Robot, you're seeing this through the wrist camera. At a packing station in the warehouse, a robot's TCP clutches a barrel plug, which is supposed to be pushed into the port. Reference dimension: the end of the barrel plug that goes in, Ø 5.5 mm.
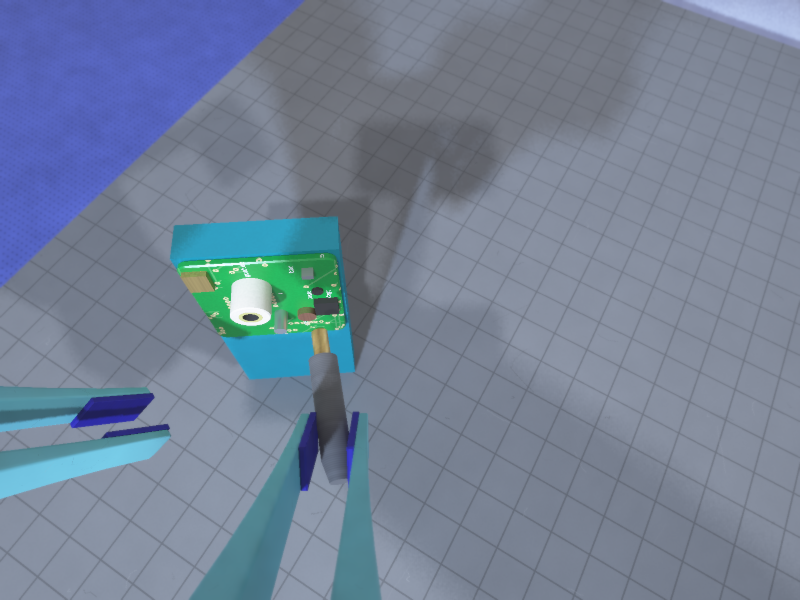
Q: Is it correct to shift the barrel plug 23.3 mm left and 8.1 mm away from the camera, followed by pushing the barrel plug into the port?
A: No. Tilt the barrel plug's tail end 5 degrees left and 5 degrees away from the camera, pivoting on its leading end. Then make that move, and guide it straight in.
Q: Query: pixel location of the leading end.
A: (319, 330)
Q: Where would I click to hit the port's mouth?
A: (250, 317)
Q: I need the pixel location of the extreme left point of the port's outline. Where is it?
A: (242, 317)
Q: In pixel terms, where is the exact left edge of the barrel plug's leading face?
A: (313, 330)
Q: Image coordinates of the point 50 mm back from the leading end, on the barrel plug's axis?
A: (339, 477)
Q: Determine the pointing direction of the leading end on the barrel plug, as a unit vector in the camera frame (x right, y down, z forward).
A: [-0.19, -0.84, 0.50]
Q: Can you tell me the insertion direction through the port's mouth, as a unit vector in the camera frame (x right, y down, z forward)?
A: [-0.08, -0.89, 0.45]
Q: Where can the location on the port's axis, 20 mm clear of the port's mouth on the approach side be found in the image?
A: (248, 371)
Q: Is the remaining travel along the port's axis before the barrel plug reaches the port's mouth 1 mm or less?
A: No
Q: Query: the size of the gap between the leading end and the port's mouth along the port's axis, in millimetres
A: 8.6 mm
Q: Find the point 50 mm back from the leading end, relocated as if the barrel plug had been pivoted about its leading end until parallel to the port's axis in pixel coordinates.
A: (322, 482)
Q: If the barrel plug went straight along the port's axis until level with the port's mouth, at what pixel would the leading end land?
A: (318, 307)
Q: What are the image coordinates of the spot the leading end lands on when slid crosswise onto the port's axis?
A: (249, 339)
